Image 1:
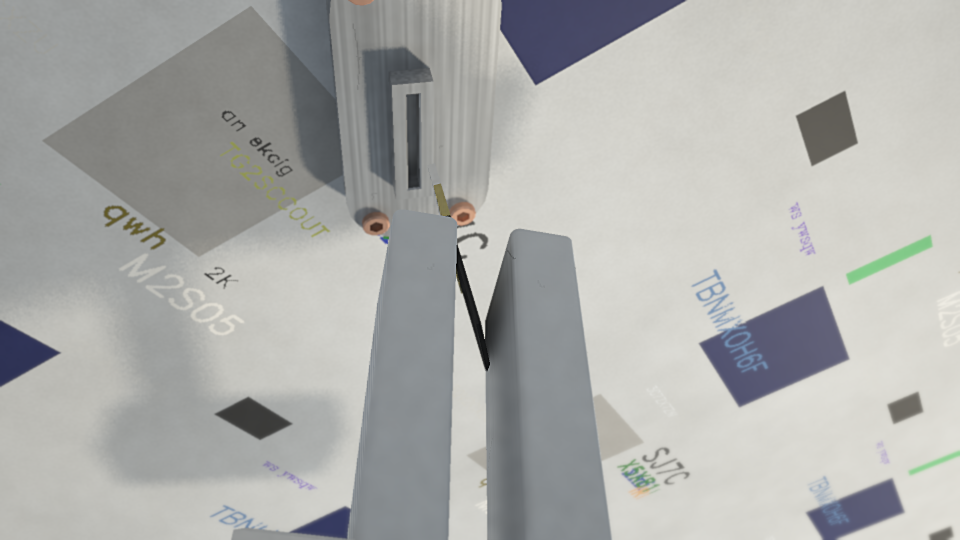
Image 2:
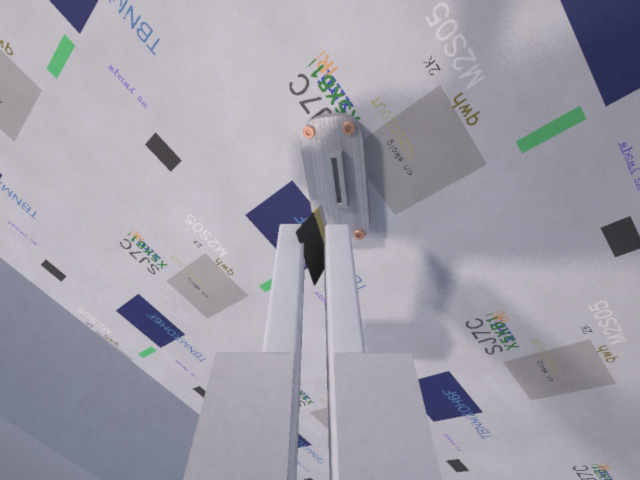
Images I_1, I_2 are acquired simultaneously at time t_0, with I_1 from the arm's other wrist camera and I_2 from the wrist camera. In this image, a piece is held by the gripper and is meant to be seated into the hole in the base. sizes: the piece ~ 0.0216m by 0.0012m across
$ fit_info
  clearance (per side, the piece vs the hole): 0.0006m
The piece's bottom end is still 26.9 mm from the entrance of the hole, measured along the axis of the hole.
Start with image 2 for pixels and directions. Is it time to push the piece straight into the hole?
No. Swing the piece's rear end 6° right and 4° farther from the camera, pivoting on its leading end. Roll it 10° clockwise, as seen from its rear end. Shift the piece 4.3 mm left and 8.6 mm closer to the camera. Then slide it straight in.
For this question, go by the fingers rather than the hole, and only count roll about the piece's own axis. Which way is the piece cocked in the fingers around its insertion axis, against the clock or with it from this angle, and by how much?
Against the clock, 18°
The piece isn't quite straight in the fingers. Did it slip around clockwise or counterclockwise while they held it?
It slipped around counterclockwise, 18 degrees.
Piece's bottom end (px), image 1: [441, 207]
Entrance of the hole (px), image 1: [413, 144]
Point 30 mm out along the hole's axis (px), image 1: [442, 262]
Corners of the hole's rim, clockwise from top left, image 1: [406, 95], [419, 94], [420, 188], [408, 189]
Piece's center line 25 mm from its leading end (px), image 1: [480, 340]
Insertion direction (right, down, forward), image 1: [-0.20, -0.74, 0.64]
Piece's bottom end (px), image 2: [327, 227]
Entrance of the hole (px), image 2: [336, 181]
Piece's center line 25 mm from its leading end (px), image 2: [308, 255]
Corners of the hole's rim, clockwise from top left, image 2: [331, 158], [336, 158], [341, 203], [337, 203]
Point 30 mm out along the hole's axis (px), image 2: [323, 210]
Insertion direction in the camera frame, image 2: [0.22, -0.53, 0.82]
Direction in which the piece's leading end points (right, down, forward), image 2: [0.29, -0.43, 0.85]
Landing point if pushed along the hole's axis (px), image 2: [338, 200]
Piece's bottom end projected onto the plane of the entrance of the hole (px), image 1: [414, 102]
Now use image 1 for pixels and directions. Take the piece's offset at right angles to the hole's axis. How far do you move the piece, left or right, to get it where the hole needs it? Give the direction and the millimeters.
2.0 mm left
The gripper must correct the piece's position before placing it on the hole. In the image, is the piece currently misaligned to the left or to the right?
To the right
